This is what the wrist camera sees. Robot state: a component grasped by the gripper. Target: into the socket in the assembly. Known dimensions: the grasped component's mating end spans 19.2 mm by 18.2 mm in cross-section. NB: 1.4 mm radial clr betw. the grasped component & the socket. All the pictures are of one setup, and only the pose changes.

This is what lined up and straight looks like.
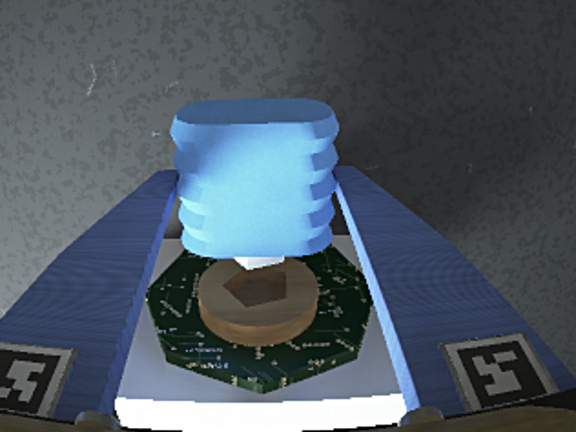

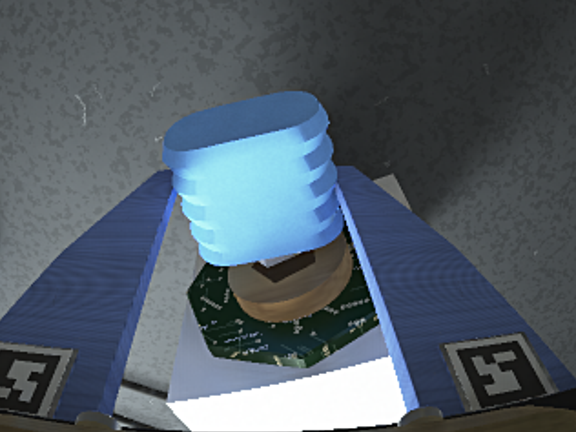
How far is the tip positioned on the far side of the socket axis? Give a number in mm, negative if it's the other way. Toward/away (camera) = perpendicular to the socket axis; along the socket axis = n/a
3

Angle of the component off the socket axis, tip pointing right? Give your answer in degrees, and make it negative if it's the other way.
-7.2

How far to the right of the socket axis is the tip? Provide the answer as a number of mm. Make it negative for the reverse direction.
-2
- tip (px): (274, 246)
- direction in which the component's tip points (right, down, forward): [0.25, 0.81, 0.54]
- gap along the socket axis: 3 mm

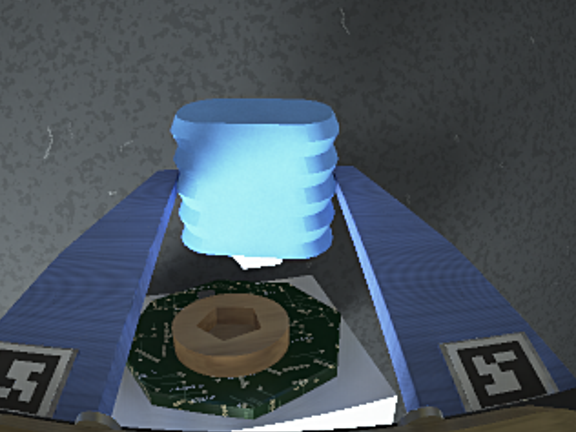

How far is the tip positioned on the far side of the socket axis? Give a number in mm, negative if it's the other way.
-1

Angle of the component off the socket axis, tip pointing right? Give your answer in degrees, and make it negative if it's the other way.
-1.3

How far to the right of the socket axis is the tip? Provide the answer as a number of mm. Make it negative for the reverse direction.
11
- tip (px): (257, 252)
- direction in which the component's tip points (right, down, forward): [0.04, 0.90, 0.44]
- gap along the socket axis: 26 mm
